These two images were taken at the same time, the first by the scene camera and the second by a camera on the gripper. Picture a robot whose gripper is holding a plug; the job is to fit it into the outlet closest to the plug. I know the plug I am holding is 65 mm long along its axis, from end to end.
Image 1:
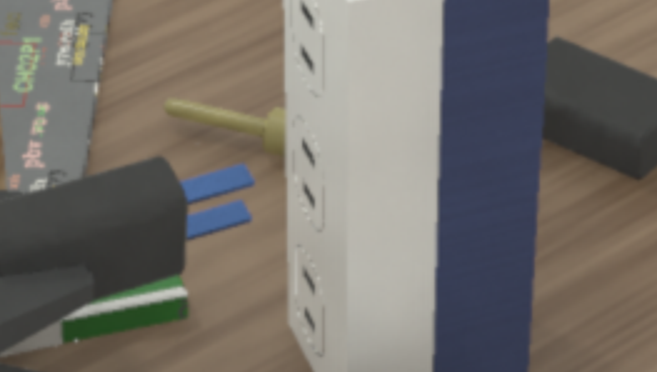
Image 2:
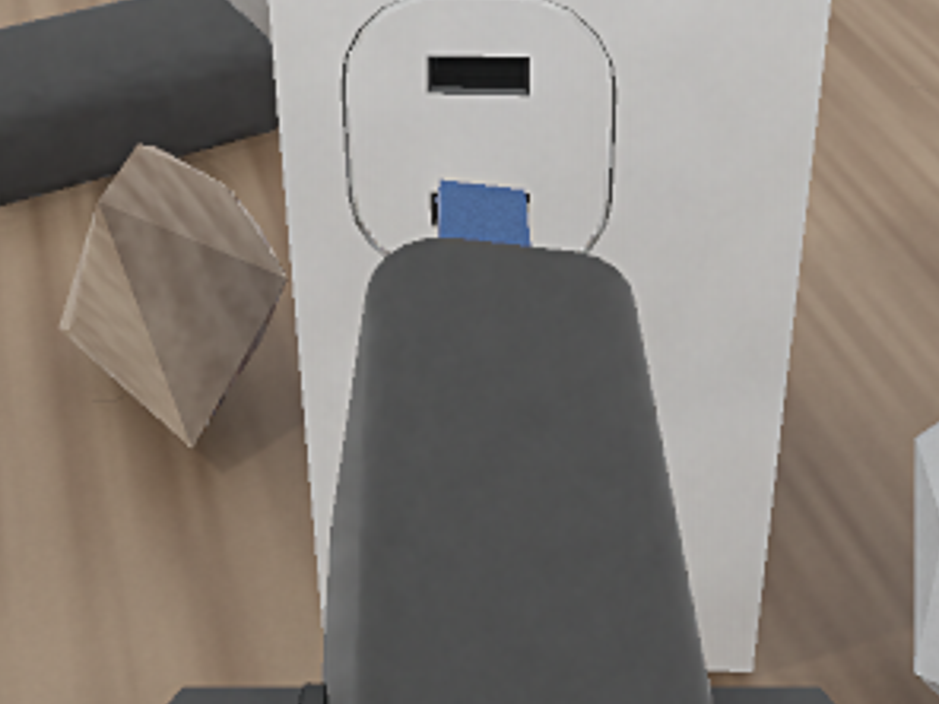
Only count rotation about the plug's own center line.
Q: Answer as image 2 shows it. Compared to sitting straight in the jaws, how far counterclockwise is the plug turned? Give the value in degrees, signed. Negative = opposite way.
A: -10
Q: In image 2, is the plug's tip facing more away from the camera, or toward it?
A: away
